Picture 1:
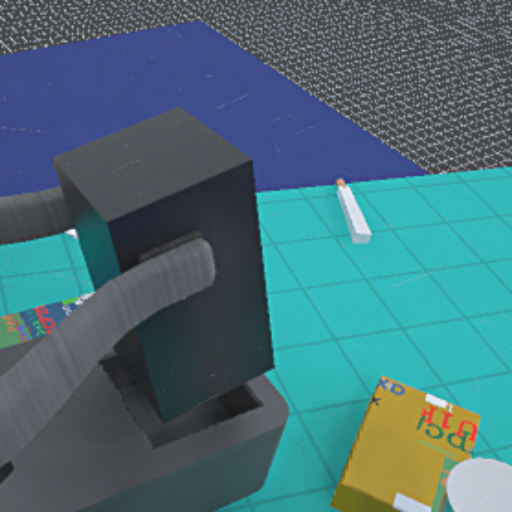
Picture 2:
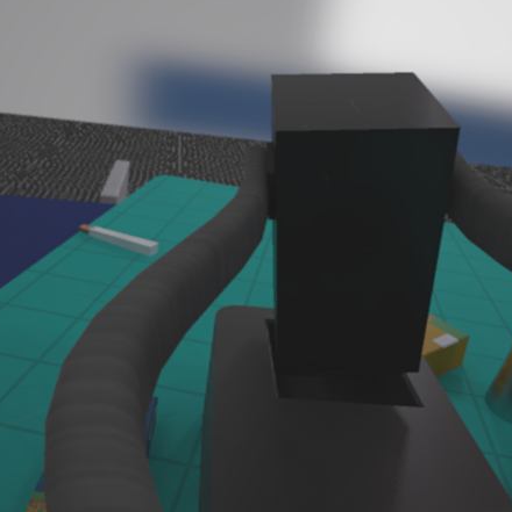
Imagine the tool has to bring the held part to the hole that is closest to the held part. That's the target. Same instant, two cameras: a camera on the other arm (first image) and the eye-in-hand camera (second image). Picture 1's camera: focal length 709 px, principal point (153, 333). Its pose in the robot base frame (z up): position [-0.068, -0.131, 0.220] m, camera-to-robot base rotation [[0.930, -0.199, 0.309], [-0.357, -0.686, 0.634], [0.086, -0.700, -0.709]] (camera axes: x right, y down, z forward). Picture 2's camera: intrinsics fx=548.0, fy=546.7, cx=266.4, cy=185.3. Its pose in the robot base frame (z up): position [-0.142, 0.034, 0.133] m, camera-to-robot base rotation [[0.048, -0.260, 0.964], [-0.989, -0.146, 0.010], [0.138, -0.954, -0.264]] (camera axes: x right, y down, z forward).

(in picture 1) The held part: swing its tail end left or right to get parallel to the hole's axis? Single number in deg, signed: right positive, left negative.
+16.0
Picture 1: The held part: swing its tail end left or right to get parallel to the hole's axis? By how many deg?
right, 16.0°
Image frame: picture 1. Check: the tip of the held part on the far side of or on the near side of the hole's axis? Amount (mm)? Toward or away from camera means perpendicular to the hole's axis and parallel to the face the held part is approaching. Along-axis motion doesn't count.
far side, 2.4 mm
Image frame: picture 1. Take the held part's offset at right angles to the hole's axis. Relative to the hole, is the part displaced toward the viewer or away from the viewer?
Away from the viewer
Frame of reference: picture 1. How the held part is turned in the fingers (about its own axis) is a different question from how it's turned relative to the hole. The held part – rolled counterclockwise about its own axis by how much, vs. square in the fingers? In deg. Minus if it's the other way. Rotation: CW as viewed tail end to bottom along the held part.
0.0
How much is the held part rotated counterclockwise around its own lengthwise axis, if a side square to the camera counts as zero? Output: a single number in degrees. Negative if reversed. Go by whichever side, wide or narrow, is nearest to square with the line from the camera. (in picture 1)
+19.0
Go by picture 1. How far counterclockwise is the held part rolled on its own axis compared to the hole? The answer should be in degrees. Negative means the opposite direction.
-2.7
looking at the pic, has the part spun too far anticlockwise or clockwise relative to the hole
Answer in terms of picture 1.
clockwise
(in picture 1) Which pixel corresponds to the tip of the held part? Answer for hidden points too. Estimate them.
(190, 358)
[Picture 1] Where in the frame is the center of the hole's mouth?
(178, 381)
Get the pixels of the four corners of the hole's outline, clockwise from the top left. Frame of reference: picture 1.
(98, 359), (198, 326), (260, 404), (154, 446)
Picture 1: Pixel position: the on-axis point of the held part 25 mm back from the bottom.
(178, 301)
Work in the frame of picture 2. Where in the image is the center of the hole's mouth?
(336, 358)
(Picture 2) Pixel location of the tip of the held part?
(338, 324)
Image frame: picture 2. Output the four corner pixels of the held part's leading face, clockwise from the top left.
(272, 285), (388, 282), (418, 372), (277, 376)
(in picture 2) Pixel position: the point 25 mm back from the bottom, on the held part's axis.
(342, 260)
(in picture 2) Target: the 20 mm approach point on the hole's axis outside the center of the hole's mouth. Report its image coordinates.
(347, 300)
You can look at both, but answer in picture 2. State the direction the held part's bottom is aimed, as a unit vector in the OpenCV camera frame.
[0.01, 0.88, 0.48]
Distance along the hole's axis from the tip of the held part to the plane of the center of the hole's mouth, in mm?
9.8 mm
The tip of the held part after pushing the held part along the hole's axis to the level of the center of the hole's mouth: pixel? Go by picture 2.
(333, 351)
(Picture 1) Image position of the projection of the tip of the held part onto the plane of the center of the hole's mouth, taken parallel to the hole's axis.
(187, 377)
